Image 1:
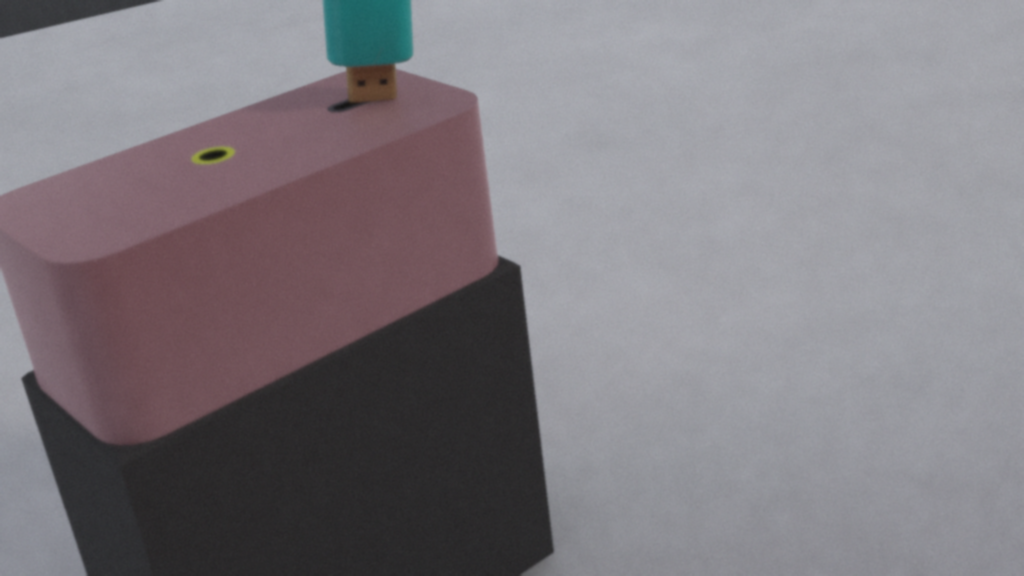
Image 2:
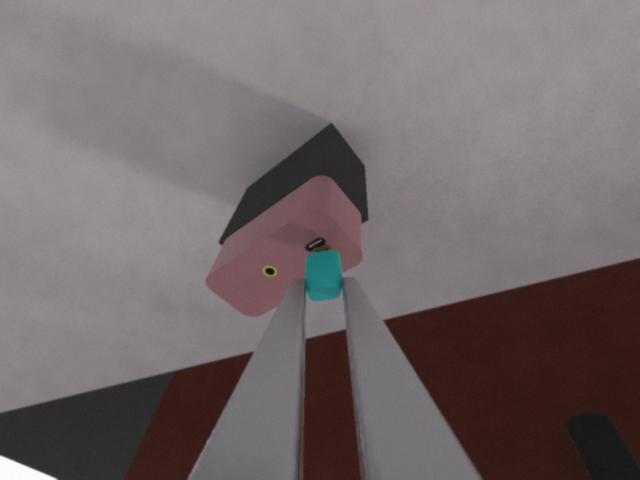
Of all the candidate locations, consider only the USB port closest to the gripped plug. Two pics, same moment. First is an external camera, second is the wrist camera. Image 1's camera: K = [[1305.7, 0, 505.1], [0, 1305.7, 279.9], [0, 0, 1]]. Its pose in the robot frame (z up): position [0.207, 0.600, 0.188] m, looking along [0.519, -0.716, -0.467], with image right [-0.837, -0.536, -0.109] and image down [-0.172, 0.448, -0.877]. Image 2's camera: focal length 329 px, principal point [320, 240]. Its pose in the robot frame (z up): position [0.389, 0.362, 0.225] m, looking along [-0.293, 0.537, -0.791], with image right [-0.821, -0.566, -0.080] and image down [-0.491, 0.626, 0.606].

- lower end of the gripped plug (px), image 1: [372, 99]
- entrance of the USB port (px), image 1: [354, 102]
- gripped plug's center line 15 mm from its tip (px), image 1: [367, 11]
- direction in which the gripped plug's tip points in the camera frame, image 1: [0.01, 0.90, 0.43]
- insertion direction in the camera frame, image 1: [0.11, 0.88, 0.47]
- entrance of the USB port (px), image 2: [315, 244]
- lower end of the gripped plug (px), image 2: [322, 248]
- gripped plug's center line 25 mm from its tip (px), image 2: [324, 288]
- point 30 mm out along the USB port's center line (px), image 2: [307, 296]
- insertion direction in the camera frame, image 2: [0.08, -0.61, 0.79]
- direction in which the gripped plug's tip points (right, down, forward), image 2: [-0.02, -0.58, 0.82]
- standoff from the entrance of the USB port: 0.6 mm
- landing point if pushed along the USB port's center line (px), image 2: [322, 247]
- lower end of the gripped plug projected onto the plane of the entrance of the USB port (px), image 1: [373, 102]

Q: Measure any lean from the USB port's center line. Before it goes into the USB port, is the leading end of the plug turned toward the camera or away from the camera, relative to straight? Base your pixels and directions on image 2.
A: away

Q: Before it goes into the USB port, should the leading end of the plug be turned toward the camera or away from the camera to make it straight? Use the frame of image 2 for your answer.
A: toward

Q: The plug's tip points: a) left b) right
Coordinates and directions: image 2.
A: a

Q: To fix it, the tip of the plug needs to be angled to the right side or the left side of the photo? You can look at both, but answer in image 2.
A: It needs to be angled to the right side.

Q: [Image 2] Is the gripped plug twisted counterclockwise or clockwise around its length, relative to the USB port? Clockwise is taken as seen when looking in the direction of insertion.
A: clockwise

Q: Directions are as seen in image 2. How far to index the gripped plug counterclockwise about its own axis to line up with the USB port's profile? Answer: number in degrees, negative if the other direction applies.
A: 29

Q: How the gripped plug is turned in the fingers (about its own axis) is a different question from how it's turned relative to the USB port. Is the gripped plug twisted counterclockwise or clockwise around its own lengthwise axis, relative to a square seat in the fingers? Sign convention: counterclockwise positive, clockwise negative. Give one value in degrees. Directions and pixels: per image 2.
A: 7

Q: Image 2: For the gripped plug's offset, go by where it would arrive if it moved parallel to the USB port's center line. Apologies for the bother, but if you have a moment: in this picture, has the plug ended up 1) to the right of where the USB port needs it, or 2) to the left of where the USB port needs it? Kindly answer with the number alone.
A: 1
